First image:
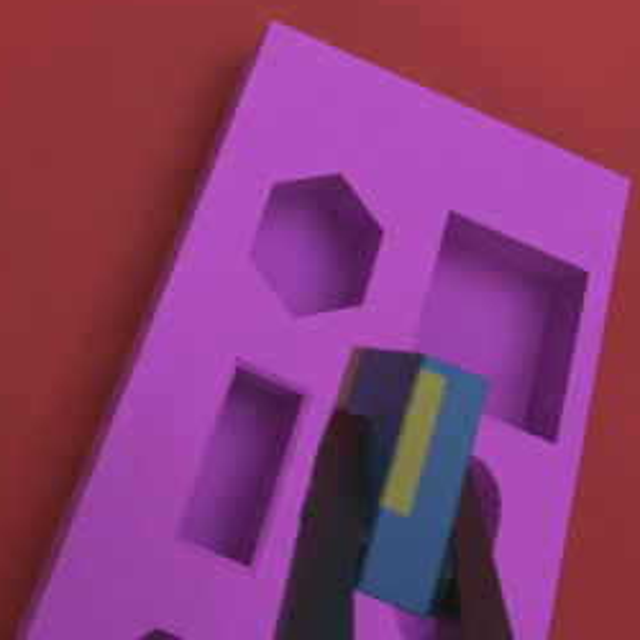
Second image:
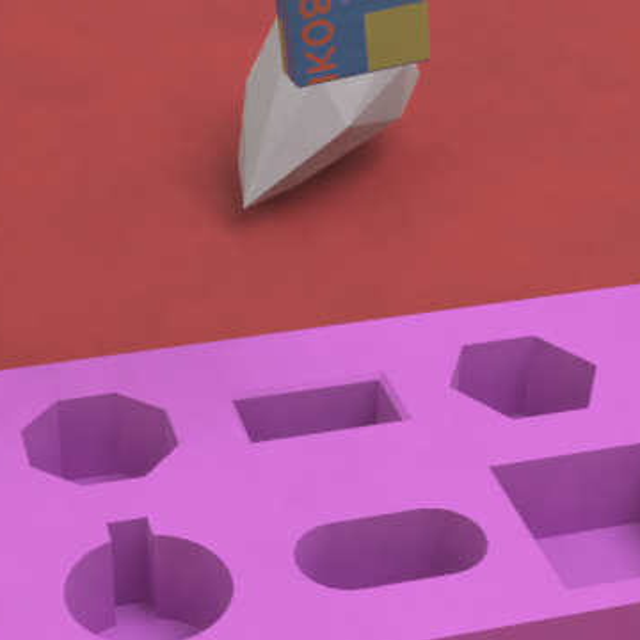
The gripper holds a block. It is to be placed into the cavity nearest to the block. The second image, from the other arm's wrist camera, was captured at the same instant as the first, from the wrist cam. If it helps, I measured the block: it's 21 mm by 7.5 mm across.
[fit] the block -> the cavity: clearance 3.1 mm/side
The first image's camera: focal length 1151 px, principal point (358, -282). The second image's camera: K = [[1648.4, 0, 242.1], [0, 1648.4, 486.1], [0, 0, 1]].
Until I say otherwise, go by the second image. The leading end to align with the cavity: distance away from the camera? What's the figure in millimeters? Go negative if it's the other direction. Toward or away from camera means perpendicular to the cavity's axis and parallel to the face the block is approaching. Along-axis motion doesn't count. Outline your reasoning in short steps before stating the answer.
Leading end at (356, 67), cavity at (317, 405)
Gap along the axis ≈ 62.0 mm
Pushed straight in, it lands at (340, 404)
Its miss has a component of 2.0 px further from the camera
Scale that way ≈ 3.25 px/mm
Offset = 2.0 / 3.25 = 0.6 mm
=> -0.6

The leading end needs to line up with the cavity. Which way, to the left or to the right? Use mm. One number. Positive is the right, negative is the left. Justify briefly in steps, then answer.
Leading end at (356, 67), cavity at (317, 405)
Gap along the axis ≈ 62.0 mm
Pushed straight in, it lands at (340, 404)
Its miss has a component of 22.7 px to the right
Scale that way ≈ 5.75 px/mm
Offset = 22.7 / 5.75 = 3.9 mm
=> -3.9

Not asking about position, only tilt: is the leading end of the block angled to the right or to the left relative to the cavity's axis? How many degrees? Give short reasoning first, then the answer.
Leading end at (356, 67)
10 mm back along its center line: (350, 2)
If it were straight, that would be at (359, 3)
The difference has a component of 9.2 px to the left
At about 6.77 px/mm, that's 9.2 / 6.77 = 1.4 mm
Its back end leans asin(1.4 / 10) = 8° that way, so its leading end points to the right
=> Right, 8°

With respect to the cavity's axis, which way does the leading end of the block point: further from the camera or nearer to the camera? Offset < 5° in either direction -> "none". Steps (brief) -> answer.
If it were straight, the block would be seen about 67° from end-on
It's seen about 70° from end-on
Its back end leans 70 - 67 = 3° further from the camera, so its leading end points nearer to the camera
=> none

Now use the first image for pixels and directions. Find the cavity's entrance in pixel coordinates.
(244, 463)

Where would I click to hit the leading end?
(351, 439)

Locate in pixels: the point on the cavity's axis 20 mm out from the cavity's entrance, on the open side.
(269, 465)

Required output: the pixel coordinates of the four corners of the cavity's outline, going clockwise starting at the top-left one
(238, 365), (305, 394), (251, 568), (178, 537)

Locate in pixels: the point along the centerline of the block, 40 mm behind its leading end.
(410, 472)

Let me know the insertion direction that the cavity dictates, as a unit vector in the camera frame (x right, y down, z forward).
[-0.28, 0.51, 0.81]

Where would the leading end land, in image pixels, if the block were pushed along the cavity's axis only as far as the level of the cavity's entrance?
(256, 439)

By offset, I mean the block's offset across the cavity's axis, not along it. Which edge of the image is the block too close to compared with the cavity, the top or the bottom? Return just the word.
top

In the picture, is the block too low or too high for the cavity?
It's too high in the picture.
